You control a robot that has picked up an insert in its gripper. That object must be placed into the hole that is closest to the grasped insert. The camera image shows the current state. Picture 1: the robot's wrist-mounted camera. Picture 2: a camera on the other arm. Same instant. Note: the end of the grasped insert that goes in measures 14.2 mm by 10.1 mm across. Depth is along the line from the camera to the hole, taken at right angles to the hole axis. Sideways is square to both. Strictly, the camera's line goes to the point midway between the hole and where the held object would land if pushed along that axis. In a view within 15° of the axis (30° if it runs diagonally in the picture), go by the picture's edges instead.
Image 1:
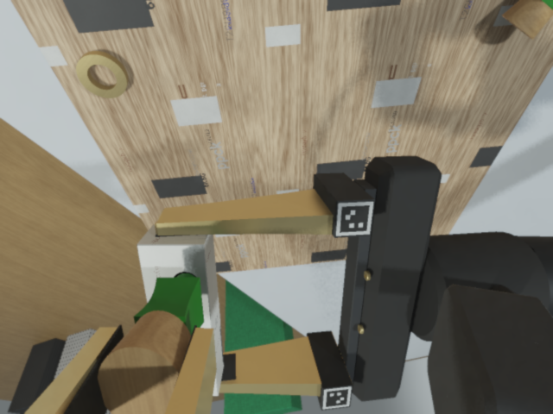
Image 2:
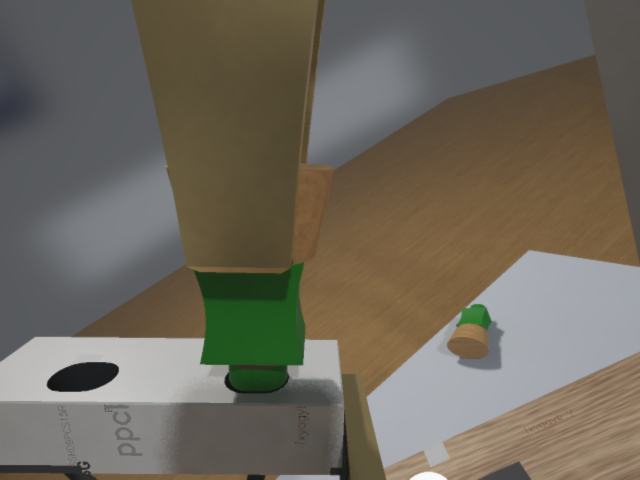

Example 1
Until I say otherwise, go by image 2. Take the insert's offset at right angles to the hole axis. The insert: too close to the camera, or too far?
Too close
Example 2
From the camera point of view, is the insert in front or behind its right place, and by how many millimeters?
In front, 0.6 mm
